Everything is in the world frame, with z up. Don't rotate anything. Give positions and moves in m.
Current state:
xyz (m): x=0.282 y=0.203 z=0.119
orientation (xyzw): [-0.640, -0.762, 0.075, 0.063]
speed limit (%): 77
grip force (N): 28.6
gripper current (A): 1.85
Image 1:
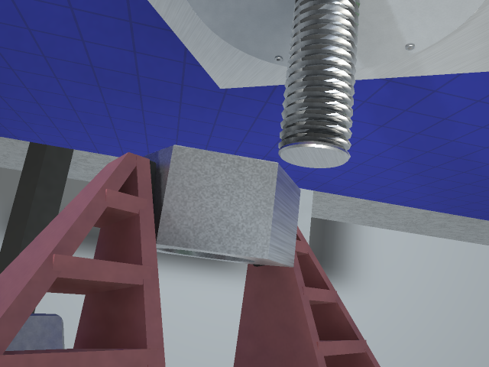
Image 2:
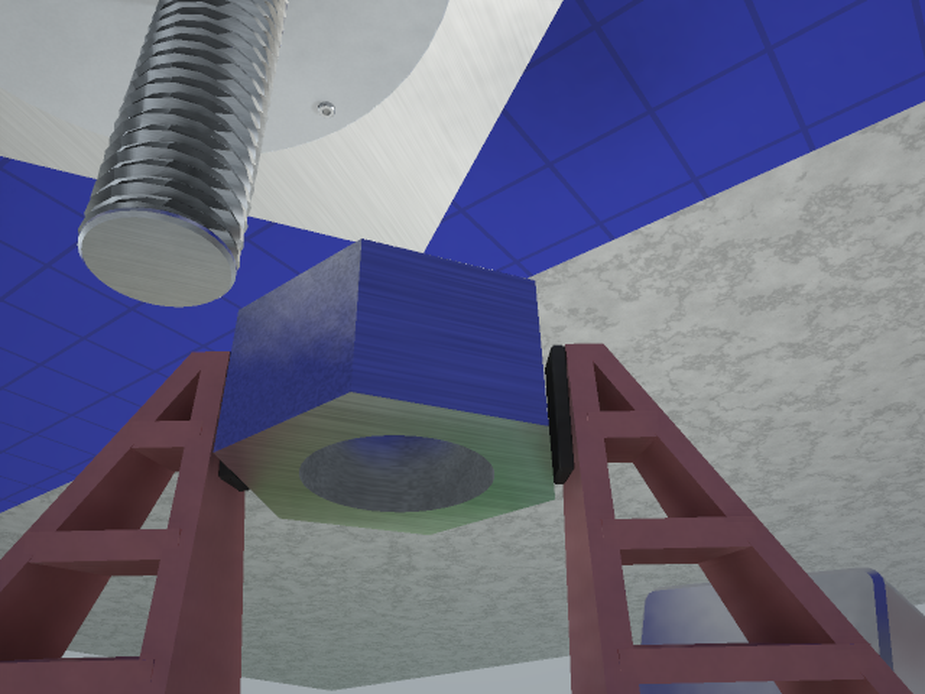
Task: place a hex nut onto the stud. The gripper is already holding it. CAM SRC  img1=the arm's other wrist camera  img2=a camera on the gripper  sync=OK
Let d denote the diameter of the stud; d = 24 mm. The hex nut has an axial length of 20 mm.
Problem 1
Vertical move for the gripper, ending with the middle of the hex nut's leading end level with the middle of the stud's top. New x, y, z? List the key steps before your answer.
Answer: Now at x=0.282 y=0.203 z=0.119
Move by x=0.000 y=0.000 z=-0.016
x: 0.282 + 0.000 = 0.282
y: 0.203 + 0.000 = 0.203
z: 0.119 - 0.016 = 0.103
Final answer: x=0.282 y=0.203 z=0.103
